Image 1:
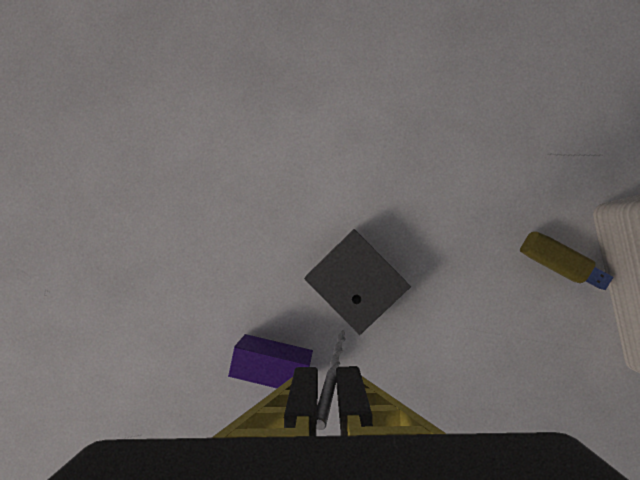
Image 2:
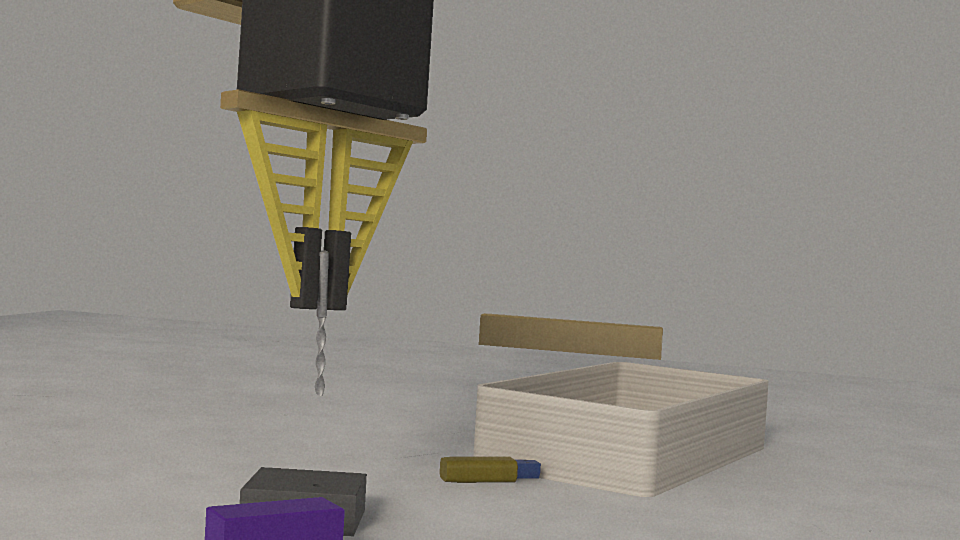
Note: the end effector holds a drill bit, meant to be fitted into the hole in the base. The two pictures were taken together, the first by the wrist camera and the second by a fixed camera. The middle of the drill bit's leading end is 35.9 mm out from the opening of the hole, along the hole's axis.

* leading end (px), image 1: (342, 334)
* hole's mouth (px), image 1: (356, 299)
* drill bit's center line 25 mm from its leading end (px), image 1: (334, 366)
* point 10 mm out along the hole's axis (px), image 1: (357, 303)
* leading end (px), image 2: (319, 394)
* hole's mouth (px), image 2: (319, 485)
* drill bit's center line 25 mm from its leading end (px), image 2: (321, 328)
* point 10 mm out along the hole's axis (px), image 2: (321, 459)
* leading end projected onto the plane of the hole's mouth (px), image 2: (314, 491)
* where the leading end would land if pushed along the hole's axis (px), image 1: (341, 312)

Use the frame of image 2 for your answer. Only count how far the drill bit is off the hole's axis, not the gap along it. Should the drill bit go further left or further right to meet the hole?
right

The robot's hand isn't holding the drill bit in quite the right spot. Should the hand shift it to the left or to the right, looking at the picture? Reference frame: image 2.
It should shift it to the right.

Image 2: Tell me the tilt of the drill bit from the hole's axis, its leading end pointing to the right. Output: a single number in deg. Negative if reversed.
+2

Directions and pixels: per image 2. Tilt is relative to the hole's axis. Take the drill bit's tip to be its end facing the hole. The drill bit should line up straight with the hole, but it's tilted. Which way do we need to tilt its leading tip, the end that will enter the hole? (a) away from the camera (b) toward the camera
b

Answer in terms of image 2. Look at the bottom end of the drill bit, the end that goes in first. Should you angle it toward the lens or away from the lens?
toward

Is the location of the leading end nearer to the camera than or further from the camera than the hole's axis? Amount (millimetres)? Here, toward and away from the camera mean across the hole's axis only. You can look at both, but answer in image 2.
10.2 mm nearer
